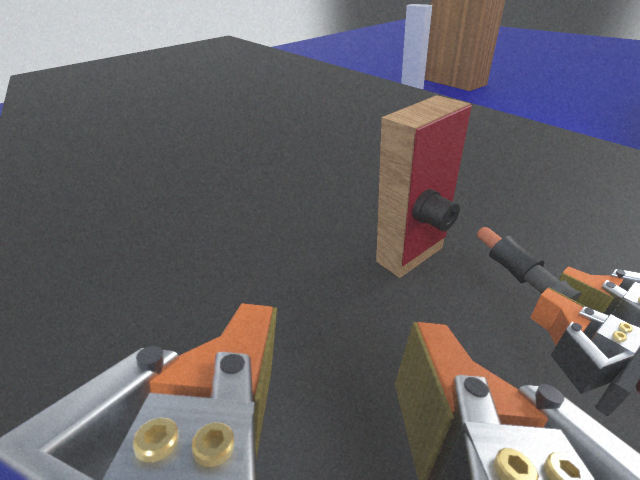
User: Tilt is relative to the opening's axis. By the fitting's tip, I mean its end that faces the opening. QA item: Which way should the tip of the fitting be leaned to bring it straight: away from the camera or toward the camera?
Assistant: The tip should be leaned 6.1° toward the camera.
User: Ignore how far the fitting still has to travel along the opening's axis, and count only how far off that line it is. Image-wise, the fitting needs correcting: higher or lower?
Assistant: Lower
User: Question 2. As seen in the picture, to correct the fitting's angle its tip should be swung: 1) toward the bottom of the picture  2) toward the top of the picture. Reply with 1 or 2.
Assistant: 1
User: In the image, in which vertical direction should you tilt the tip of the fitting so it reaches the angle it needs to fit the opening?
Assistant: Down
